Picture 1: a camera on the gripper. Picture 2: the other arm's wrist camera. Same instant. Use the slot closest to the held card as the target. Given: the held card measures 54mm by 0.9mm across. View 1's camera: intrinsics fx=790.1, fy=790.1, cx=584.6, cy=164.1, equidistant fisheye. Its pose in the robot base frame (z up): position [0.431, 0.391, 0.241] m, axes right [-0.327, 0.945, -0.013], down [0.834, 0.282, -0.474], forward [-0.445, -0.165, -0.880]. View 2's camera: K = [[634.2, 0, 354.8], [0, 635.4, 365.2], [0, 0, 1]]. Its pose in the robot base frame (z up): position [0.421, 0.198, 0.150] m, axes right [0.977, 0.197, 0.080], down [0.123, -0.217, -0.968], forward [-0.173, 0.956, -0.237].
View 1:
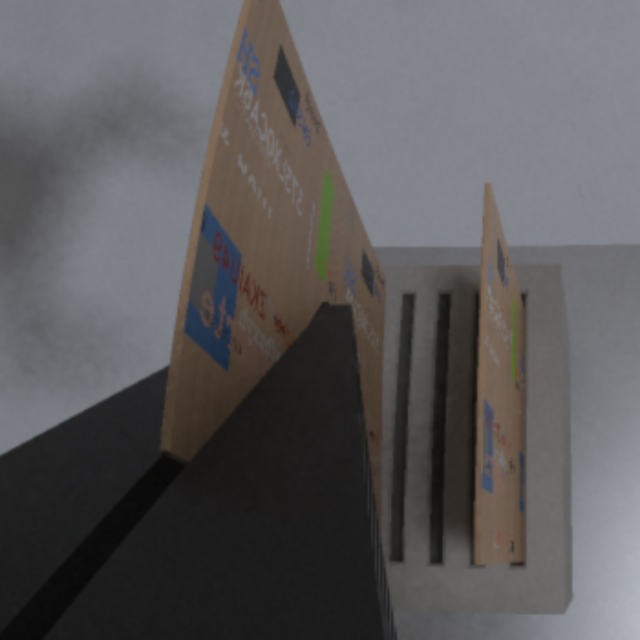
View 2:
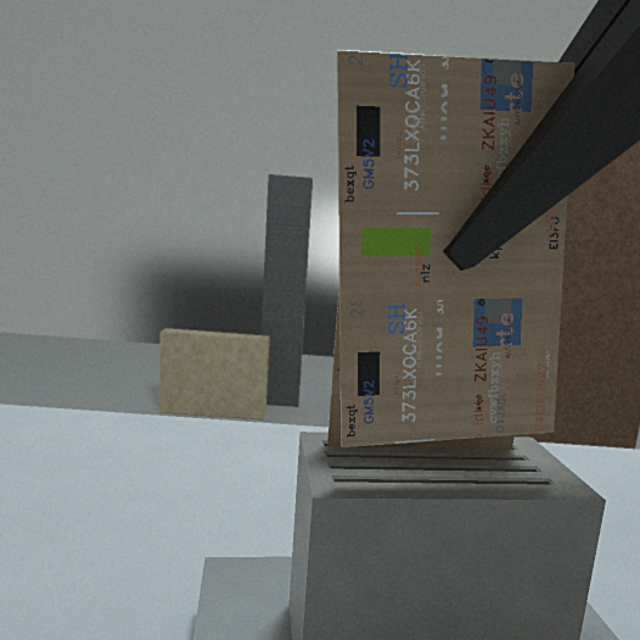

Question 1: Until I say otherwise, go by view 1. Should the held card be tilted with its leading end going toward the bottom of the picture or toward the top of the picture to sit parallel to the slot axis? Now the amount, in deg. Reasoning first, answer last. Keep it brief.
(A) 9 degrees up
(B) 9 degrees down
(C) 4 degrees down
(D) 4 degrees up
Leading end at [380, 411]
50 mm back along its center line: [307, 309]
If it were straight, that would be at [282, 336]
The difference has a component of 29.0 px toward the top of the picture
At about 7.44 px/mm, that's 29.0 / 7.44 = 3.9 mm
Its rear end leans asin(3.9 / 50) = 4° that way, so its leading end points toward the bottom of the picture
Answer: D

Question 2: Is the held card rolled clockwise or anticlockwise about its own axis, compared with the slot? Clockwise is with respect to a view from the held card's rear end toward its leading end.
Anticlockwise

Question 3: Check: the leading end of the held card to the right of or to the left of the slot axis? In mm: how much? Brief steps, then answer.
Leading end at [380, 411], slot at [400, 423]
Gap along the axis ≈ 11.2 mm
Pushed straight in, it lands at [394, 421]
Its miss has a component of 6.2 px to the left
Scale that way ≈ 4.84 px/mm
Offset = 6.2 / 4.84 = 1.3 mm
Answer: Left, 1.3 mm
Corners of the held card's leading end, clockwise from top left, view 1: [381, 286], [386, 286], [381, 546], [376, 546]
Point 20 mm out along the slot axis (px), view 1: [374, 403]
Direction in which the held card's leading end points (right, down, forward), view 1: [-0.05, 0.54, 0.84]
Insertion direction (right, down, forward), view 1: [0.01, 0.47, 0.88]
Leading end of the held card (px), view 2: [450, 439]
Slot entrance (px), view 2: [445, 480]
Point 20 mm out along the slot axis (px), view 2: [454, 403]
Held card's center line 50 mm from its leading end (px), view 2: [456, 227]
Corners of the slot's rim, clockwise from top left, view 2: [333, 476], [548, 479], [552, 483], [334, 480]
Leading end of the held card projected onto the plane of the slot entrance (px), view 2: [445, 482]
